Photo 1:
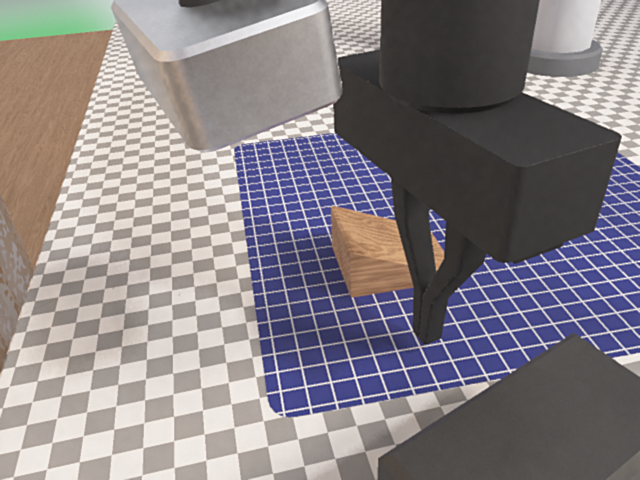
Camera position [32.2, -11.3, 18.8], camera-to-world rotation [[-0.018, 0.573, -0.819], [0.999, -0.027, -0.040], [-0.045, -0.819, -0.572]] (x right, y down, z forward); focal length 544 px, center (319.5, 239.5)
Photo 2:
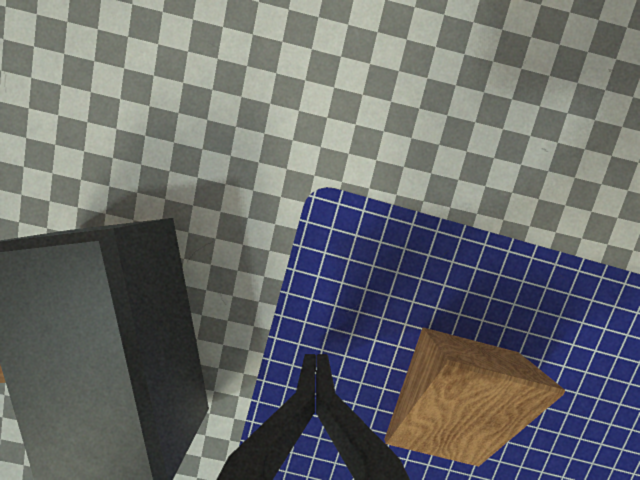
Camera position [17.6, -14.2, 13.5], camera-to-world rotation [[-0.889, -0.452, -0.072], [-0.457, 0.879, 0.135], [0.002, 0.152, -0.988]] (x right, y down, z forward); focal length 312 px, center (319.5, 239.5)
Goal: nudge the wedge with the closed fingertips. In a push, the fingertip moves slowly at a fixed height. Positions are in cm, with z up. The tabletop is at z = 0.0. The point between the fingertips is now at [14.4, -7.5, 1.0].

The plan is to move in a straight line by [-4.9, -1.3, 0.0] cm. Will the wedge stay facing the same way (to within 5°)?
Yes

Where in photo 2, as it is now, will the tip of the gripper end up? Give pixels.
[428, 387]
